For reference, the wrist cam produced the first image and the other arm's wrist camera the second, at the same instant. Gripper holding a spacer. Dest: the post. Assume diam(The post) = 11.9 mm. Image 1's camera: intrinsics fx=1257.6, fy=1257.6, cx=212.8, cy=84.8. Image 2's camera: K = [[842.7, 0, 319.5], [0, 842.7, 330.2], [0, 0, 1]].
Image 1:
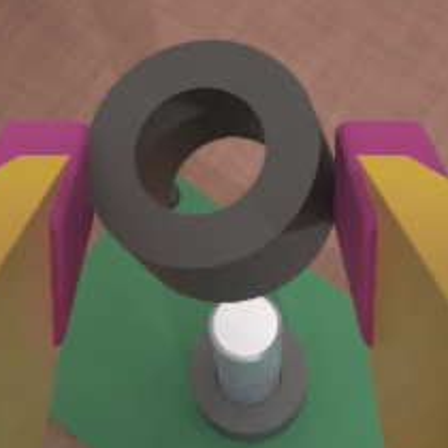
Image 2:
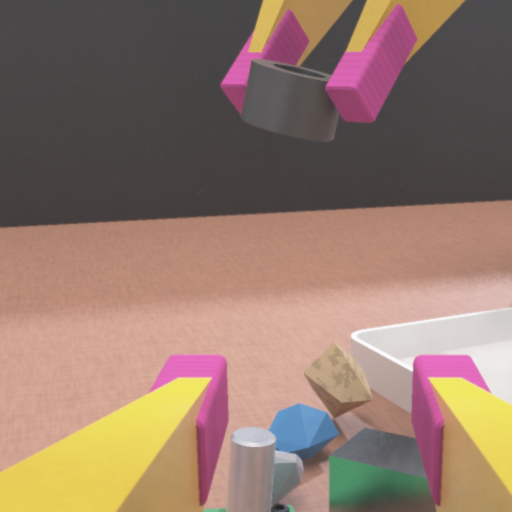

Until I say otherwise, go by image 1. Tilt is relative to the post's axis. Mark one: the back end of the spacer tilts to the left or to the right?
left

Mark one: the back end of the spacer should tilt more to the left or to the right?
right

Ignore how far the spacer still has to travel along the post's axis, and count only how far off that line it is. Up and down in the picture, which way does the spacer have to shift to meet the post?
Up

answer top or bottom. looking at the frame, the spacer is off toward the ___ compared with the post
bottom
